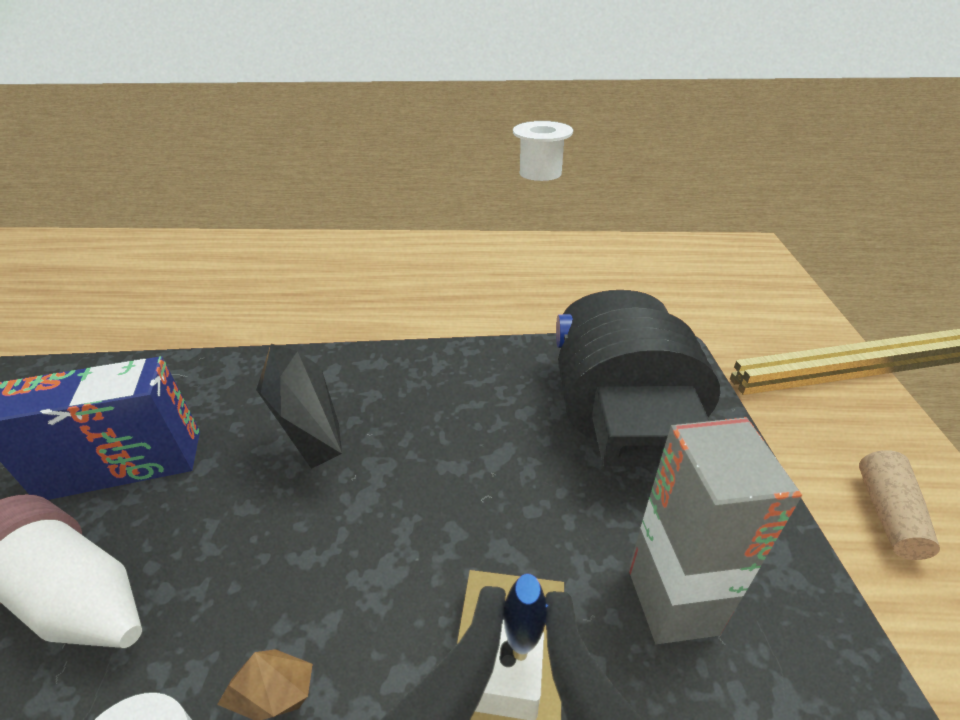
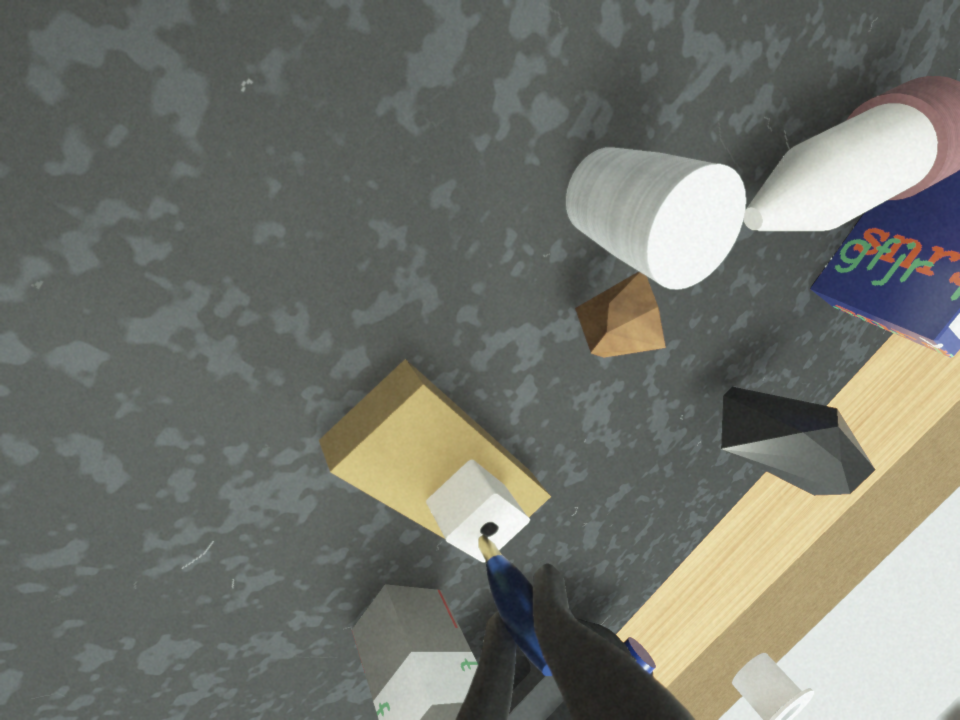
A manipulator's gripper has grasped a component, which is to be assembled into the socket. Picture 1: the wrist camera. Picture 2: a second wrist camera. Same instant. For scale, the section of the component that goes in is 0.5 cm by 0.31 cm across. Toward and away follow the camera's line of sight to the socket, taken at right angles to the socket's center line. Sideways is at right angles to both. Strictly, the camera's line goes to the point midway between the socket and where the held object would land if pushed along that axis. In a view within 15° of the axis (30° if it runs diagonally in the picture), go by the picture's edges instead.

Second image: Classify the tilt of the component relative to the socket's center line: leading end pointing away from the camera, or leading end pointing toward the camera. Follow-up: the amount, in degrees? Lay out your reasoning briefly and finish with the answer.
If it were straight, the component would be seen about 56° from end-on
It's seen about 53° from end-on
Its rear end leans 56 - 53 = 3° toward the camera, so its leading end points away from the camera
Answer: 3 degrees away

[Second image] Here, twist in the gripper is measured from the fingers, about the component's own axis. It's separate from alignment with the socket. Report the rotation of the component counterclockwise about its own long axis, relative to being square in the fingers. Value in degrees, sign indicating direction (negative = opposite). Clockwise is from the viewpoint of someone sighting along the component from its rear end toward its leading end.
0

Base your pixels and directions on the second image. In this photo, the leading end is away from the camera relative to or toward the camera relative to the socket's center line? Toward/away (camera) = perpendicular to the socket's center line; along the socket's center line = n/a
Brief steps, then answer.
The second image: leading end at x=483, y=538, socket at x=489, y=529
The first image: leading end at x=520, y=652, socket at x=508, y=653
Let g be the gap along the axis, d the offset away from the second image's camera, and s the offset to the right in the second image
s ≈ -2.4 mm
In the second image it looks 0.9 mm out along the axis: 0.82 g + 0.57 d + 0.01 s = 0.9
In the first image it looks 0.5 mm out along the axis: 0.38 g + 0.88 d + 0.29 s = 0.5
Solving: g = 0.3 mm, d = 1.2 mm
Answer: away

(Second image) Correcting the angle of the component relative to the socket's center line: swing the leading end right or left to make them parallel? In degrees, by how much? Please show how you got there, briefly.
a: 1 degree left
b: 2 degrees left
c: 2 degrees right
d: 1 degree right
Leading end at x=483, y=538
20 mm back along its center line: x=524, y=613
If it were straight, that would be at x=528, y=614
The difference has a component of 3.6 px left
At about 5.23 px/mm, that's 3.6 / 5.23 = 0.7 mm
Its rear end leans asin(0.7 / 20) = 2° that way, so its leading end points right
Answer: b
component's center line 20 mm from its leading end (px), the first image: x=524, y=614
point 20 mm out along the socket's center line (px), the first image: x=510, y=609
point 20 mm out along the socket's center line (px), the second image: x=536, y=603
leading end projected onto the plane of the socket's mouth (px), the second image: x=482, y=538
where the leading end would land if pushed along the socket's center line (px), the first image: x=520, y=652

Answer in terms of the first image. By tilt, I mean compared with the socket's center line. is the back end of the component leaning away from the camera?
no

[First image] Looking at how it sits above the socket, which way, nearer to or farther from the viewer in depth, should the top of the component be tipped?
Away from the viewer
